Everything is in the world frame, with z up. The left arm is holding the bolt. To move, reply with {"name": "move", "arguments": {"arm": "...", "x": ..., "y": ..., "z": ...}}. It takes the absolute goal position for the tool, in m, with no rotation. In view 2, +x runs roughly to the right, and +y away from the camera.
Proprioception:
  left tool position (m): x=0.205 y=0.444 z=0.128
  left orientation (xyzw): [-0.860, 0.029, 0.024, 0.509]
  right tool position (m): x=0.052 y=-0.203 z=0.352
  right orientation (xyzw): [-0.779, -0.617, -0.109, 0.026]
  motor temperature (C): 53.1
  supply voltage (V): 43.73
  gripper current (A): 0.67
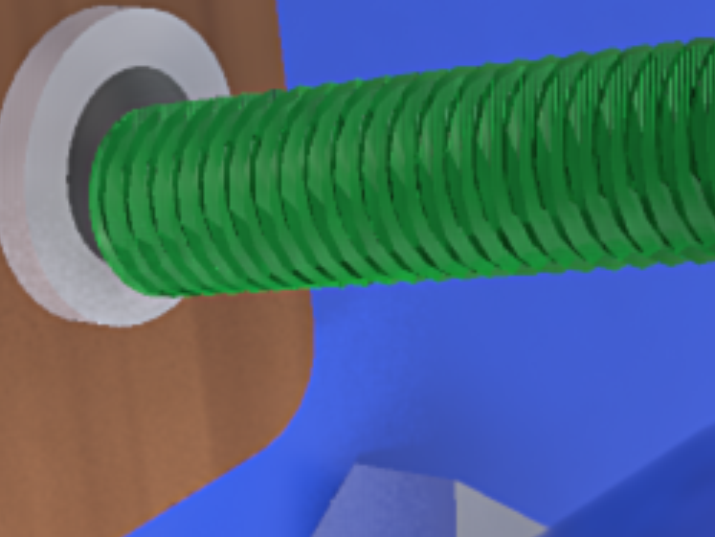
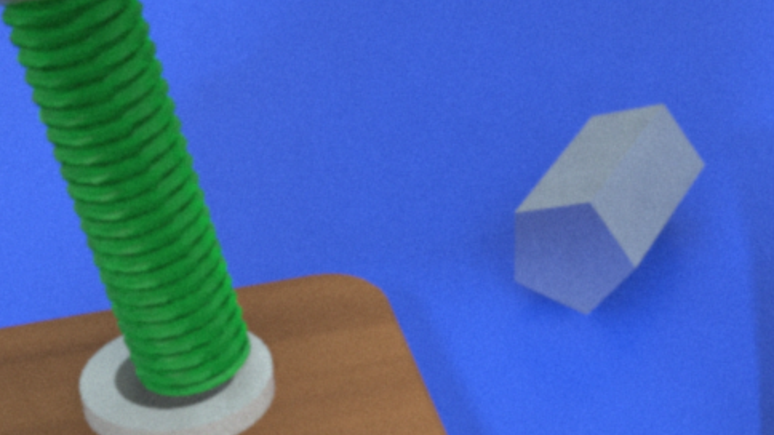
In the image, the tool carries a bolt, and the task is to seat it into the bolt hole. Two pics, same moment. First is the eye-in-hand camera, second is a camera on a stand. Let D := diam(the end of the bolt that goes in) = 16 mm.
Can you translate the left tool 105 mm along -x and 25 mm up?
{"name": "move", "arguments": {"arm": "left", "x": 0.100, "y": 0.444, "z": 0.153}}
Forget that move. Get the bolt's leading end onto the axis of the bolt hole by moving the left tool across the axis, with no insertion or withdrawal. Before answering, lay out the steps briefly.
Now at x=0.205 y=0.444 z=0.128
Move by x=-0.003 y=0.000 z=0.000
x: 0.205 - 0.003 = 0.202
y: 0.444 + 0.000 = 0.444
z: 0.128 + 0.000 = 0.128
So: {"name": "move", "arguments": {"arm": "left", "x": 0.202, "y": 0.444, "z": 0.128}}
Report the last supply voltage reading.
43.73 V
